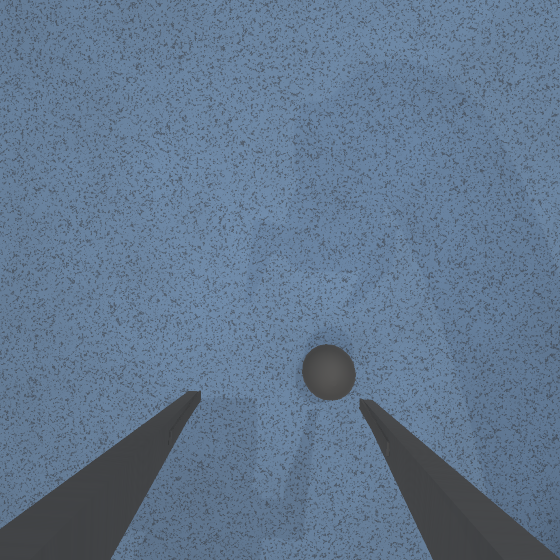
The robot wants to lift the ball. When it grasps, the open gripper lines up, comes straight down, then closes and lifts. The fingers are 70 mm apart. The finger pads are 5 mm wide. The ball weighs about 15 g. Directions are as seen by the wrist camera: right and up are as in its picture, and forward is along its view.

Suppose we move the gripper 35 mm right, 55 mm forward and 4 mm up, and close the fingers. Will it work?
No

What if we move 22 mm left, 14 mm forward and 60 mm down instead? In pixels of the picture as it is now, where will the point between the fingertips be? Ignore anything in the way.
[236, 503]

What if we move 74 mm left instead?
[112, 399]

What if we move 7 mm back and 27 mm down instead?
[279, 475]
